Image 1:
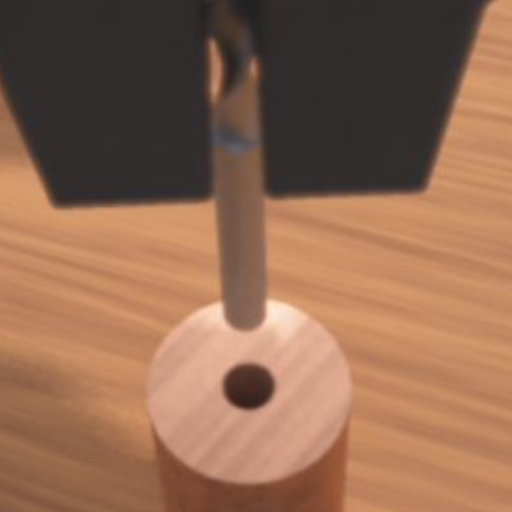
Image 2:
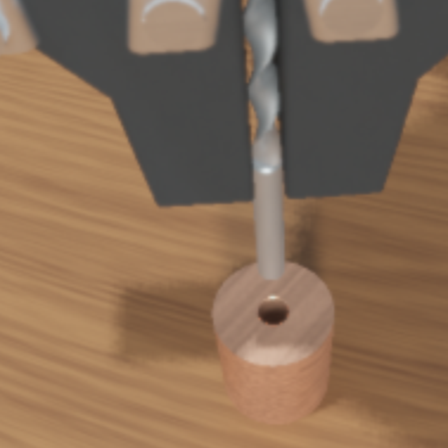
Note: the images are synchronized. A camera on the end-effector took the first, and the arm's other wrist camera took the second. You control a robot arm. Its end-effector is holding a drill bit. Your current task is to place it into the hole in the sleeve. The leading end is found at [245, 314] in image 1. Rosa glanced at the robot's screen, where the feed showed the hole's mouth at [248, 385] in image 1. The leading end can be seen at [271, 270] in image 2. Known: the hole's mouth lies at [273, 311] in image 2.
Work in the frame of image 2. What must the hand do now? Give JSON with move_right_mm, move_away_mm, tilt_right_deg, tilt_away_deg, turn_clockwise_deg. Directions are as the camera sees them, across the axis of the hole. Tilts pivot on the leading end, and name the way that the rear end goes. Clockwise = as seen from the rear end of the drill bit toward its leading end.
{"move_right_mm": 0.0, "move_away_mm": 0.0, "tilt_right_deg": 0, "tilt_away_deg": 0, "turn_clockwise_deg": 0}
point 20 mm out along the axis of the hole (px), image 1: [242, 252]
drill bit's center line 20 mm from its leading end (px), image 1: [237, 157]
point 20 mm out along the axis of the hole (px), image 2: [269, 233]
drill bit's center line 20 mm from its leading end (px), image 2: [266, 176]
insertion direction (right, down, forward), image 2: [0.04, 0.70, 0.71]
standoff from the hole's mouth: 11 mm
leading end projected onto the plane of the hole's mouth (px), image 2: [273, 311]
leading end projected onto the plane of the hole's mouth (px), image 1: [248, 385]
